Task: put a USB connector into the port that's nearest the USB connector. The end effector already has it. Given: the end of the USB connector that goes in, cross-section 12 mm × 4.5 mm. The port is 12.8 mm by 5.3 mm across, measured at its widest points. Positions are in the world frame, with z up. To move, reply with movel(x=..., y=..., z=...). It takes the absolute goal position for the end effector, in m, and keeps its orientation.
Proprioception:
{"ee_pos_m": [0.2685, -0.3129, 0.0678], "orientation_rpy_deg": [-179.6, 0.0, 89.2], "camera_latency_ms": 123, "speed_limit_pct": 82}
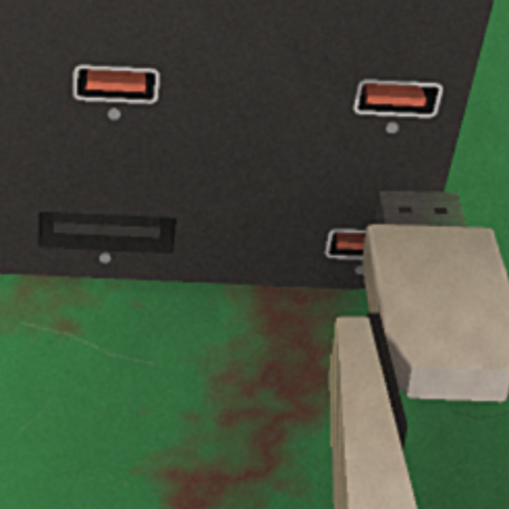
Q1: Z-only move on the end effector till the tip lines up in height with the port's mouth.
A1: movel(x=0.2685, y=-0.3129, z=0.0461)
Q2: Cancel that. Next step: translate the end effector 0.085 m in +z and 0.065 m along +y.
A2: movel(x=0.2685, y=-0.2479, z=0.1528)
